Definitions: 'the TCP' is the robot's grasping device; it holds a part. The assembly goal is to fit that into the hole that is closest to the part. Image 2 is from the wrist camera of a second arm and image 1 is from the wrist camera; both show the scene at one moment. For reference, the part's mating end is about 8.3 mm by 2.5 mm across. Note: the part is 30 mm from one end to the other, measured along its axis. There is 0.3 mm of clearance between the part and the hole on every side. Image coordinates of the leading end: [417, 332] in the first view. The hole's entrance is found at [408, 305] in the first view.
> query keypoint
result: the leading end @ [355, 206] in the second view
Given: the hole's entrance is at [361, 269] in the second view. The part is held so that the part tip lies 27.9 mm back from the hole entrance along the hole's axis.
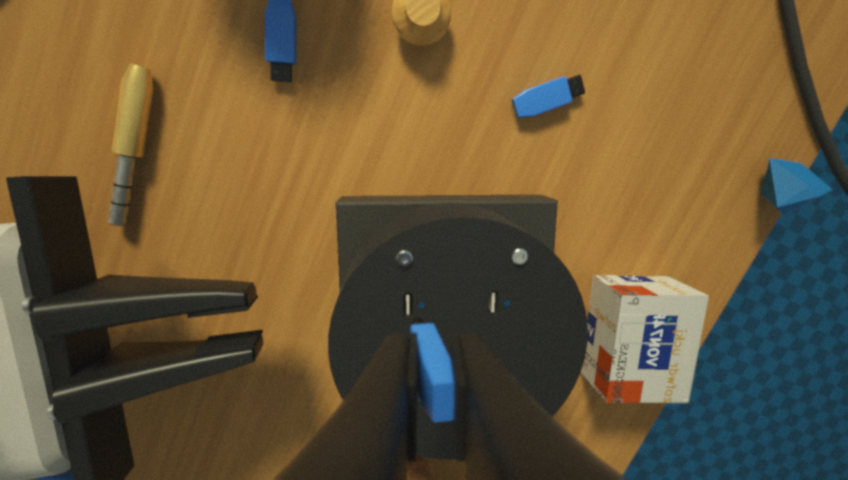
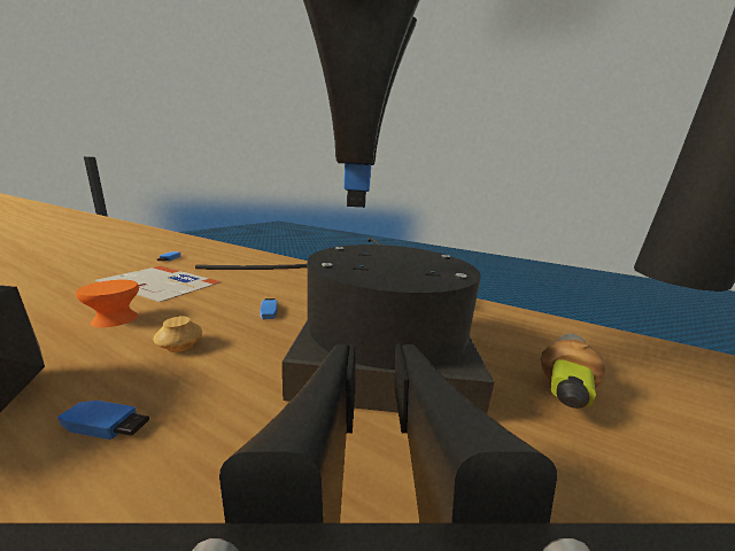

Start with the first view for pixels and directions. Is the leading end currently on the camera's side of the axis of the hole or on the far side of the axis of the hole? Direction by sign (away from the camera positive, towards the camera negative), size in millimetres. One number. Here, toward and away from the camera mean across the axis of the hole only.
-3.9

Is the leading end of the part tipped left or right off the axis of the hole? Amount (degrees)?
left, 6.1°

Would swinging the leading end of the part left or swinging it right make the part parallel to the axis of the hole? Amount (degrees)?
right, 6.1°
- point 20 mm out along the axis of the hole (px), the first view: [410, 333]
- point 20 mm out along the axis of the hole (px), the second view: [363, 226]
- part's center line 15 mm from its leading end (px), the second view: [357, 171]
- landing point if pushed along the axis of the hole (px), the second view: [352, 267]
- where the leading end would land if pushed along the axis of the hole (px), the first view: [412, 293]

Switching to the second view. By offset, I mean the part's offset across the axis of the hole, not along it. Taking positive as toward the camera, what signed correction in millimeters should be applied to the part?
+2.0 mm

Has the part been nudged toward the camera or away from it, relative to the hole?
Away from it
